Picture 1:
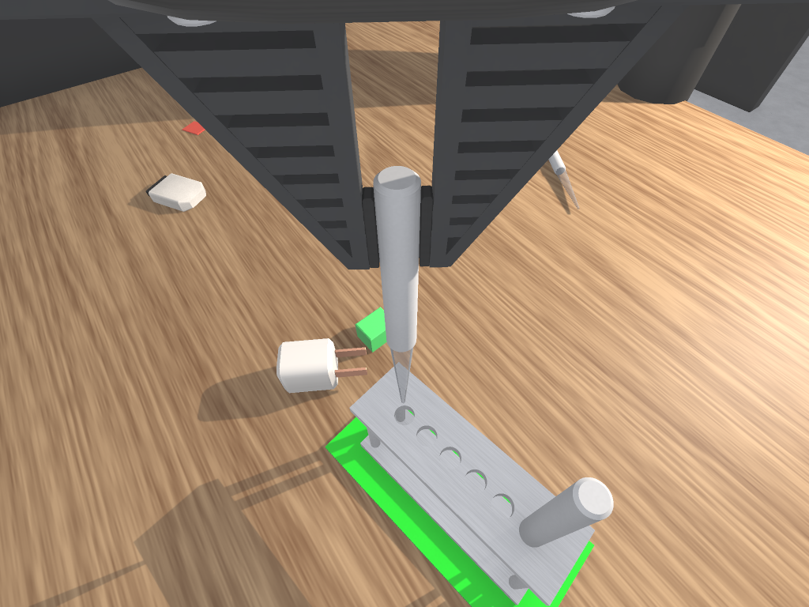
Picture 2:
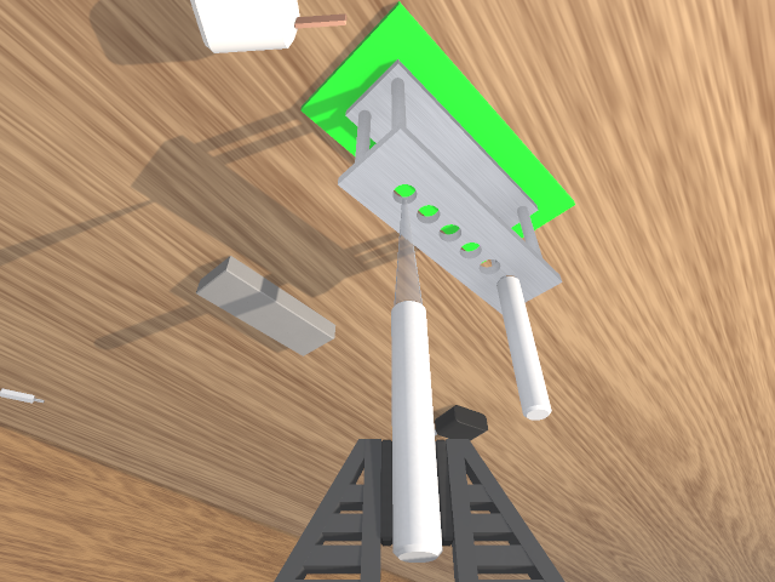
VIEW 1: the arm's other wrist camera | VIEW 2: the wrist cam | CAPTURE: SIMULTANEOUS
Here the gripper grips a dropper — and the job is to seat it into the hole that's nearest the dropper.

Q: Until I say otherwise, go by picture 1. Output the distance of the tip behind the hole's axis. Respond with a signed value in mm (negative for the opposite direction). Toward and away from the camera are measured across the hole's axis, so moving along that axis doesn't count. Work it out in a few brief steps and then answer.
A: Picture 1: tip at x=403, y=401, hole at x=404, y=415
Picture 2: tip at x=404, y=200, hole at x=404, y=194
Let g be the gap along the axis, d the offset away from picture 1's camera, and s the offset to the right in picture 1
s ≈ -0.4 mm
In picture 1 it looks 5.4 mm out along the axis: 0.36 g + 0.93 d = 5.4
In picture 2 it looks 2.0 mm out along the axis: 0.59 g - 0.8 d + 0.05 s = 2.0
Solving: g = 7.4 mm, d = 2.9 mm
Answer: 2.9
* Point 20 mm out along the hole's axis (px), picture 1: x=404, y=395
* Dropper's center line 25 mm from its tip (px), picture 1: x=402, y=373
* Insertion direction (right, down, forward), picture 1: [0.01, 0.59, 0.81]
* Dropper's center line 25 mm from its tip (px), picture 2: x=406, y=252
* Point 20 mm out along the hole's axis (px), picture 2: x=406, y=232
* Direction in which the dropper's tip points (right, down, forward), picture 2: [0.00, -0.73, 0.68]
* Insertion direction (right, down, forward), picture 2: [0.00, -0.73, 0.68]
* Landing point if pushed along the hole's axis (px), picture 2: x=403, y=187
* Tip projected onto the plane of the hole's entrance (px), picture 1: x=403, y=408
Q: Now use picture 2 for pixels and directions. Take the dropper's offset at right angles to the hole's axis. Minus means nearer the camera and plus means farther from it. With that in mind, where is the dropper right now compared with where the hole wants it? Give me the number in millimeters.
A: -3.0 mm
